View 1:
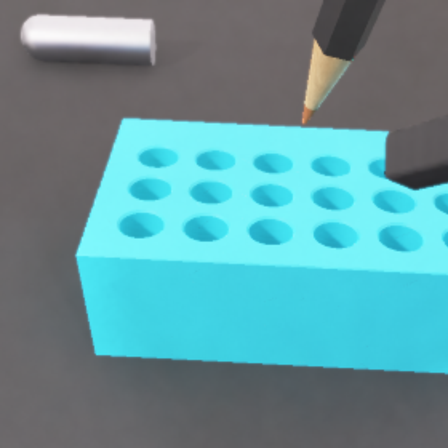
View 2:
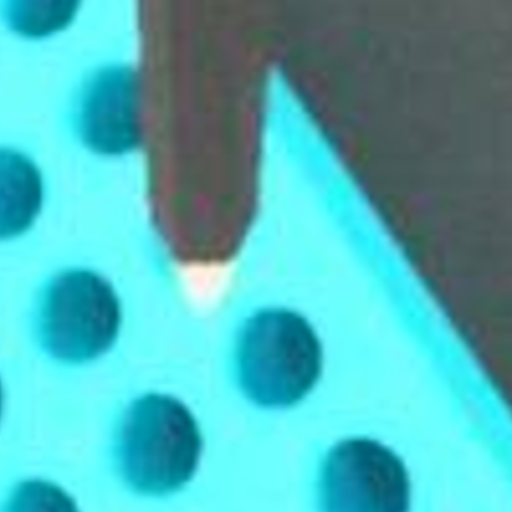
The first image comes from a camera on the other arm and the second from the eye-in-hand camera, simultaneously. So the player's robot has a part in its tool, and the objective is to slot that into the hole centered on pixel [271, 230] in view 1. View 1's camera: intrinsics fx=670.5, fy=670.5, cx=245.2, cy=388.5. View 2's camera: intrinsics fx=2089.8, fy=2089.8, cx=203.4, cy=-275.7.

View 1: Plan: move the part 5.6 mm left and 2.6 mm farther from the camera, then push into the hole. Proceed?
Not yet. Swing the part's tail end 12° left and 22° farther from the camera, pivoting on its leading end. Then make that move, and slide it straight in.
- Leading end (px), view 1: (304, 122)
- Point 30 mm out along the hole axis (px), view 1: (278, 114)
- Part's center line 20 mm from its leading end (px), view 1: (334, 49)
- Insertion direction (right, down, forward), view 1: [-0.03, 0.66, 0.75]
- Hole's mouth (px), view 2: (273, 357)
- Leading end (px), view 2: (203, 307)
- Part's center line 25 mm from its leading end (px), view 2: (203, 205)
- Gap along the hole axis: 29.8 mm
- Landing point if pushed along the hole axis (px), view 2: (265, 298)
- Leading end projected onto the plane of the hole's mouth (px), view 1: (293, 237)
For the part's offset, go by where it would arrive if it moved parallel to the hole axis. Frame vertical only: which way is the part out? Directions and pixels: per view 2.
Toward the top
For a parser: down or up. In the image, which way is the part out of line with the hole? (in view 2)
up
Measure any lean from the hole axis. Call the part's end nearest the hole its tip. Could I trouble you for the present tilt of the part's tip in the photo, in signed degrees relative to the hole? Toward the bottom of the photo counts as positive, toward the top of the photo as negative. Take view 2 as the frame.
+22°
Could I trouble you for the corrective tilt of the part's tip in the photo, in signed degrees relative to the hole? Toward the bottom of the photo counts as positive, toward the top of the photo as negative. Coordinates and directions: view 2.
-22°
